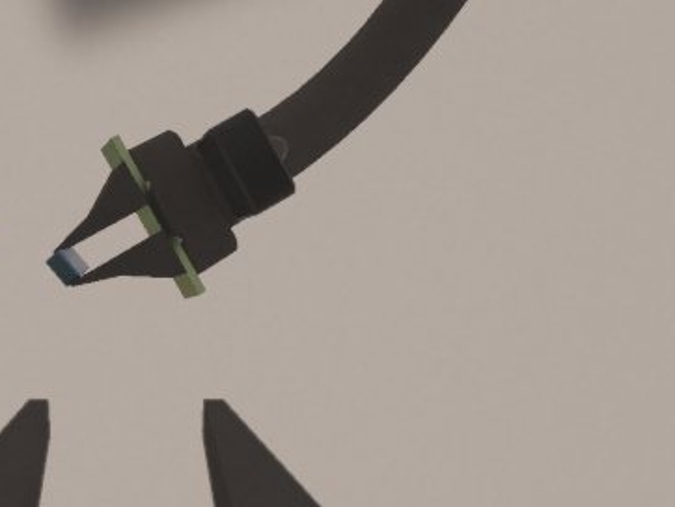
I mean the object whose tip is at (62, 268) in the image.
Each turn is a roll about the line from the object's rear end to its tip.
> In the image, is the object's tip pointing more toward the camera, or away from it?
Toward
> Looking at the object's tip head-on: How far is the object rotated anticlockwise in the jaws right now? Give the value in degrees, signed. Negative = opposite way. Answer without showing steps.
+11
